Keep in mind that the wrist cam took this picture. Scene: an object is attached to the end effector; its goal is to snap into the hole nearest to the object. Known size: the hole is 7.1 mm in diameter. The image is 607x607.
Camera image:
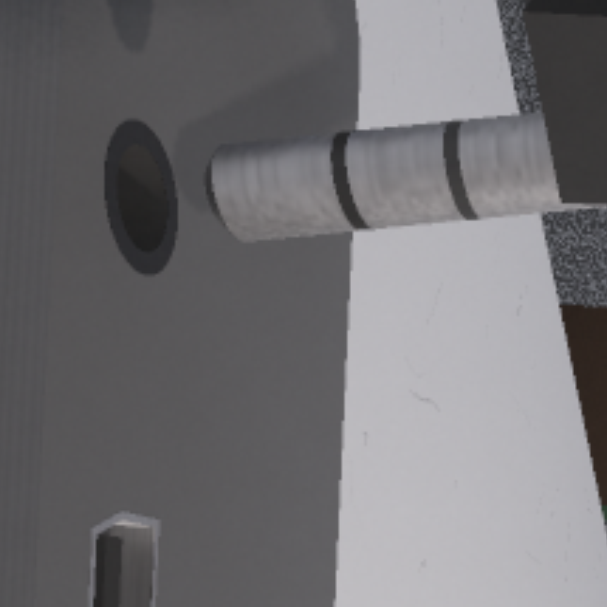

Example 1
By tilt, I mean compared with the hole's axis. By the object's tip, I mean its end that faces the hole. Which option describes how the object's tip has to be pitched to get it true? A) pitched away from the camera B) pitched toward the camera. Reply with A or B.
B

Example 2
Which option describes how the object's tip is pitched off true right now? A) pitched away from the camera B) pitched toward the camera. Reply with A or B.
A

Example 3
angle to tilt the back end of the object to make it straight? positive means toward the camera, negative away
-2°

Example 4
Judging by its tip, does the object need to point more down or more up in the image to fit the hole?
up

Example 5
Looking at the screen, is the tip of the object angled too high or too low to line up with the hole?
Too low

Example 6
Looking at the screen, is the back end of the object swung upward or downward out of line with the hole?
upward

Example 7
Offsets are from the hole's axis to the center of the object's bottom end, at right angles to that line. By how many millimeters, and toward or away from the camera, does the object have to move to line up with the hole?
0.7 mm away from the camera.

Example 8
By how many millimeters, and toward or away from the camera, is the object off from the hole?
0.7 mm toward the camera.
